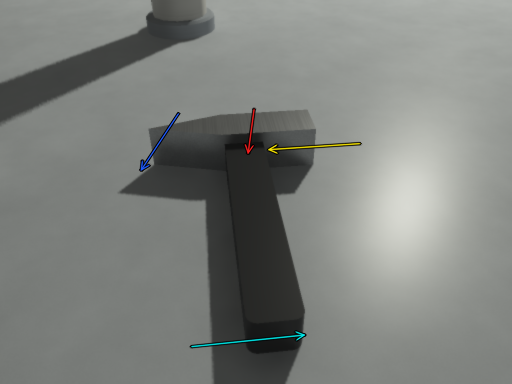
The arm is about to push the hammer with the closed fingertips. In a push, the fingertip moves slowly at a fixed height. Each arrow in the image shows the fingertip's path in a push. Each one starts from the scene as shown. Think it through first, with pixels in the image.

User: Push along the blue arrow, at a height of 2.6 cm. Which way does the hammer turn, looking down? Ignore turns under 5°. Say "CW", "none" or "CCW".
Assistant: Center of mass: [248, 146]
Path: [178, 113] to [141, 169]
Looking along the push, its line passes 6.1 cm right of the center of mass.
Pushing on the right turns it counterclockwise.
Answer: CCW

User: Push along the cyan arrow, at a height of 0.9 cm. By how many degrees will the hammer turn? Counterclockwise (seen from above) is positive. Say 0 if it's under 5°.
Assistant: Center of mass: [248, 146]
Path: [191, 346] to [304, 335]
Looking along the push, its line passes 16.6 cm right of the center of mass.
Pushing on the right turns it counterclockwise.
Answer: 12
